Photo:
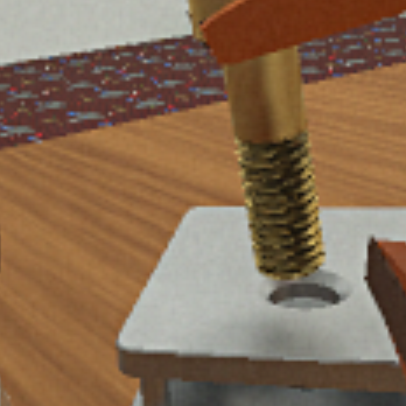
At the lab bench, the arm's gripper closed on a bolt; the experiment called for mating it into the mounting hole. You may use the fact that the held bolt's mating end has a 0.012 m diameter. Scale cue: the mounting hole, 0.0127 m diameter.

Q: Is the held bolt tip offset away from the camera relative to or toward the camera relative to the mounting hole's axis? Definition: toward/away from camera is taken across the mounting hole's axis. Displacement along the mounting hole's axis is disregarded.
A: Toward

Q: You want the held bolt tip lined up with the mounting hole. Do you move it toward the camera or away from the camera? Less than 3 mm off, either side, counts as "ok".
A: Away

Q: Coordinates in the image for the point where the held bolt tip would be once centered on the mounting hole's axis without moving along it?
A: (303, 247)

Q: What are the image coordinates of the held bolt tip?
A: (290, 263)

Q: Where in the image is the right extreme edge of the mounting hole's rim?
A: (340, 287)

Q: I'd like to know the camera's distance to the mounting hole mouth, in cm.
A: 15.0 cm

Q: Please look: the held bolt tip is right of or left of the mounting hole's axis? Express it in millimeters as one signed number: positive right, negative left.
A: -2

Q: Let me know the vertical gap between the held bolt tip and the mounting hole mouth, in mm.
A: 8

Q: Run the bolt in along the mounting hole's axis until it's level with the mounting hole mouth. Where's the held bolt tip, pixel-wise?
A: (291, 305)

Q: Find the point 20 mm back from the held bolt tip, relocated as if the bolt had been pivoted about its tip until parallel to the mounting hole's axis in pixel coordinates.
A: (288, 148)

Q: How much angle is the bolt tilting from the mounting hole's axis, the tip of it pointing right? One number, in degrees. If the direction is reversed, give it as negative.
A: +6

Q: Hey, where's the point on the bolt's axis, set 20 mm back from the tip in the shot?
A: (273, 152)

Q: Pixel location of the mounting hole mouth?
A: (303, 287)

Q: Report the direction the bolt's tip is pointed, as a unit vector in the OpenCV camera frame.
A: [0.18, 0.91, 0.37]
